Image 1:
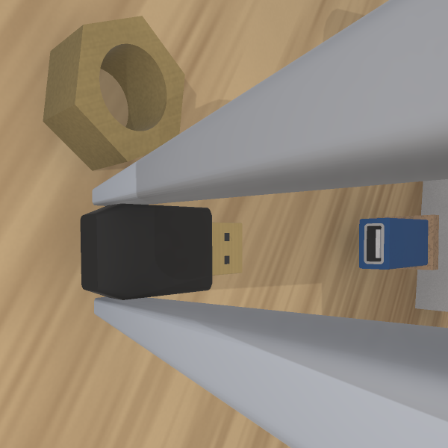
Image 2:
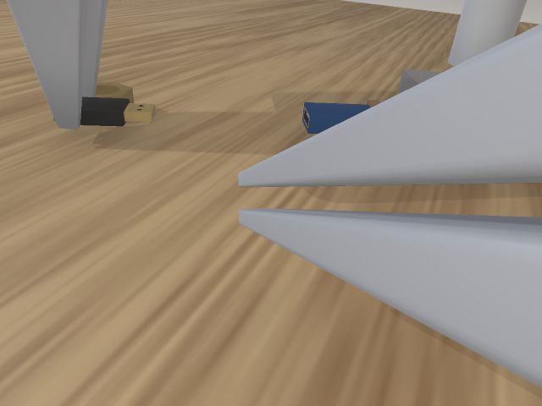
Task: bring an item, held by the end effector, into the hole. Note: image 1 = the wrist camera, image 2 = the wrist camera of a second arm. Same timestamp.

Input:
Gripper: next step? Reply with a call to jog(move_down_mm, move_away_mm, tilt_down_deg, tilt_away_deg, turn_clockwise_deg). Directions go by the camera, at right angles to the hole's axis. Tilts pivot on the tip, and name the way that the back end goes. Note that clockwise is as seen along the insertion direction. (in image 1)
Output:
jog(0.0, -0.1, 0, 0, 0)
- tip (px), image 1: [235, 247]
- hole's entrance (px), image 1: [373, 243]
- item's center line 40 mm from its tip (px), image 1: [95, 252]
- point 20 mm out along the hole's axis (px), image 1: [344, 244]
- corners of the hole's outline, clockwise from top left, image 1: [366, 226], [381, 225], [381, 261], [366, 261]
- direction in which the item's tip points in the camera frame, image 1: [0.81, -0.03, 0.59]
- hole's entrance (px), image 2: [306, 117]
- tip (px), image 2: [153, 112]
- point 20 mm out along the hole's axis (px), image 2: [265, 116]
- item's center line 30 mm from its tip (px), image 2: [85, 110]
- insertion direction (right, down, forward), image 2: [0.99, 0.00, 0.12]
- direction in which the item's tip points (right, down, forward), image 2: [0.99, 0.00, 0.12]
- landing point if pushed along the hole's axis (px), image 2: [306, 117]
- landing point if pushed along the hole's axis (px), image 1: [373, 243]
